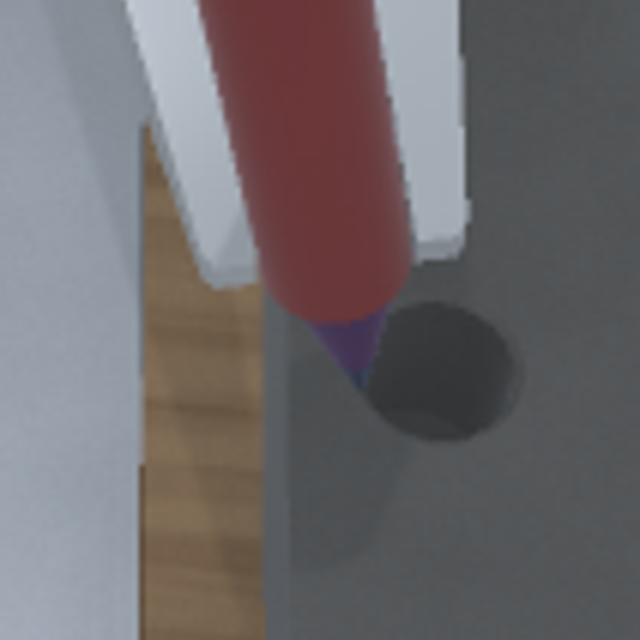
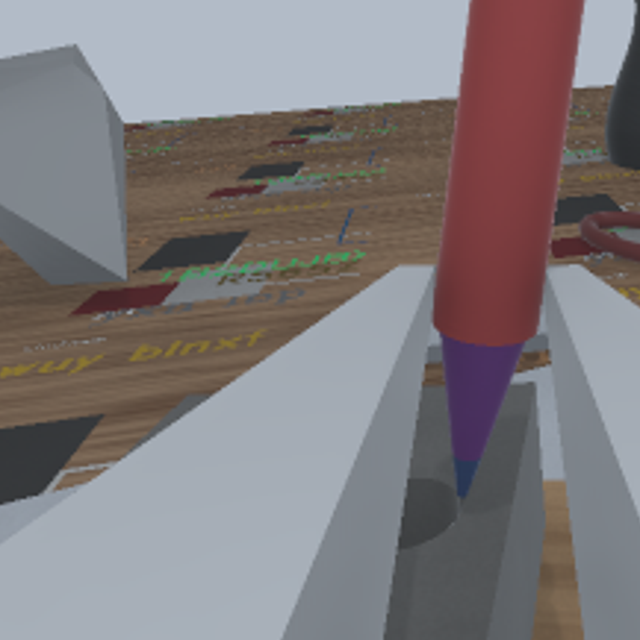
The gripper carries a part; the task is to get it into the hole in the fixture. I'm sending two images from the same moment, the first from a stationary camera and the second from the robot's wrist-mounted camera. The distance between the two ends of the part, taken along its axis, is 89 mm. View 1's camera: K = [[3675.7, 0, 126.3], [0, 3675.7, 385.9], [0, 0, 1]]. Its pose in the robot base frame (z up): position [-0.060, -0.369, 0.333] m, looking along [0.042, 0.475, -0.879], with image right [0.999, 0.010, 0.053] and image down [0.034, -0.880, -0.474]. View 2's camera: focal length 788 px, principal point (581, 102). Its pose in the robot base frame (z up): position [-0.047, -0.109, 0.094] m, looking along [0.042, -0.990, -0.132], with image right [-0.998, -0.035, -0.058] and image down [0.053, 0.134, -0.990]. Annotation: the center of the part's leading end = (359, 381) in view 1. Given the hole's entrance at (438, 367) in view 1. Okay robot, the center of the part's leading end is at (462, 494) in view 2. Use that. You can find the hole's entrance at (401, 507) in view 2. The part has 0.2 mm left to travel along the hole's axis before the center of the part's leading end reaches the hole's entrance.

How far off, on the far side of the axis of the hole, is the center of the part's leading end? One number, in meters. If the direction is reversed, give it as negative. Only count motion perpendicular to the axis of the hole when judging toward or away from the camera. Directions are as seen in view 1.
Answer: -0.0037
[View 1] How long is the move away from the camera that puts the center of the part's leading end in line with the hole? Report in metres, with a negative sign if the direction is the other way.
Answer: 0.0037
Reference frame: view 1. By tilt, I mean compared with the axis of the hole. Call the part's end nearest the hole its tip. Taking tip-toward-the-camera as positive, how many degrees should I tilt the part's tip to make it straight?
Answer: 3.3 degrees
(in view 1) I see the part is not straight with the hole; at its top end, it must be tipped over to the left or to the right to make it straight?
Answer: It must be tipped to the right.
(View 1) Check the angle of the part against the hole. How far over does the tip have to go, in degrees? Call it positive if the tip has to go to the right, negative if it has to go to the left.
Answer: -11.0°
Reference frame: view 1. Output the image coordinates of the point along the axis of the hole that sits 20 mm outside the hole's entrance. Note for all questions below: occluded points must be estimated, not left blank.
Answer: (466, 260)
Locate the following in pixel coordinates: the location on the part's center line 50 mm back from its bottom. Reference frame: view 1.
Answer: (305, 99)
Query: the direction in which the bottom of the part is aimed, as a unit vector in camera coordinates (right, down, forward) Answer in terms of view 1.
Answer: [0.15, 0.46, 0.87]
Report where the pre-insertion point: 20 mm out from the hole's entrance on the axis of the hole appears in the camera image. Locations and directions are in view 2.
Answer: (387, 361)
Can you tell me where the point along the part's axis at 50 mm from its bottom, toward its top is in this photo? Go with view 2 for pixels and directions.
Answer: (511, 122)
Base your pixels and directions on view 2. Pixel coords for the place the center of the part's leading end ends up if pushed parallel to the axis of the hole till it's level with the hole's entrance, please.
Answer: (462, 495)
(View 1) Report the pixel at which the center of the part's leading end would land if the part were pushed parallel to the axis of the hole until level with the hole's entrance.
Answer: (359, 383)
